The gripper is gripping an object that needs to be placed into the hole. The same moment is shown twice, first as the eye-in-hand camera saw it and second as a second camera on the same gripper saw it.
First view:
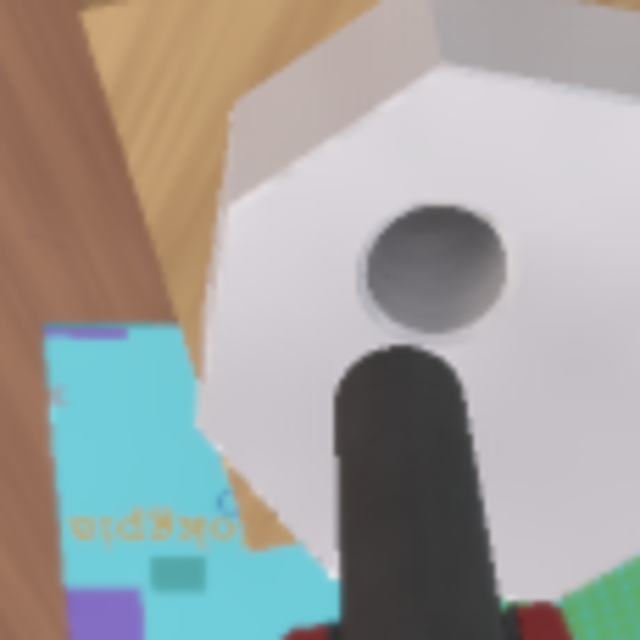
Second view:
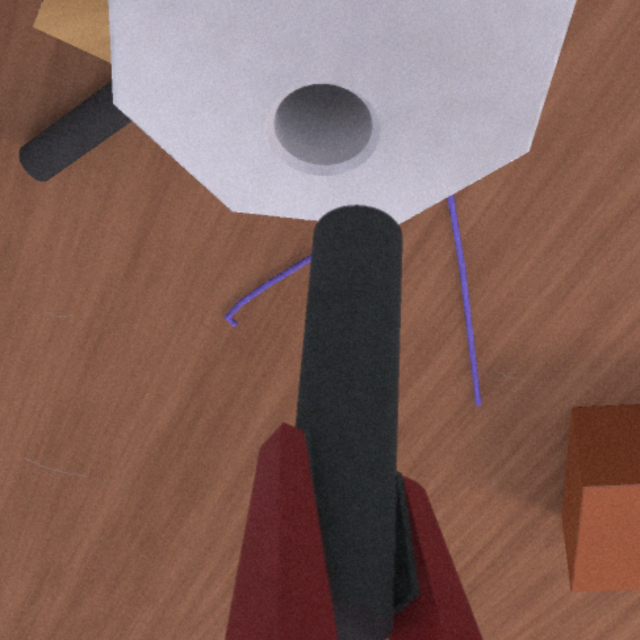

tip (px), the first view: (399, 405)
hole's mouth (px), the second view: (323, 130)
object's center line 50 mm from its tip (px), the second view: (338, 551)
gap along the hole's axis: 22.3 mm
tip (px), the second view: (357, 237)
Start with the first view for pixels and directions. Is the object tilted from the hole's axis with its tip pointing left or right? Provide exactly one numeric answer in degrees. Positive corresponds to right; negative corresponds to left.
0
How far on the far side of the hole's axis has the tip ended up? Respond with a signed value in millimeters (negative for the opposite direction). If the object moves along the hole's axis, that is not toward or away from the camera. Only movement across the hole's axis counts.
1.7
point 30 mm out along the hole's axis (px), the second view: (315, 266)
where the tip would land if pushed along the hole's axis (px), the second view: (359, 140)
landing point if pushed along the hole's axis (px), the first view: (387, 297)
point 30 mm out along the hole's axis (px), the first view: (463, 424)
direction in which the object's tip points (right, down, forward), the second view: [0.05, -0.80, 0.60]
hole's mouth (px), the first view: (437, 275)
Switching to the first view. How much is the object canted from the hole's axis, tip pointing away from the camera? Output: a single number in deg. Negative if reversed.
4
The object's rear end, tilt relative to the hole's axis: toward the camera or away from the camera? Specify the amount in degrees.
toward, 4°
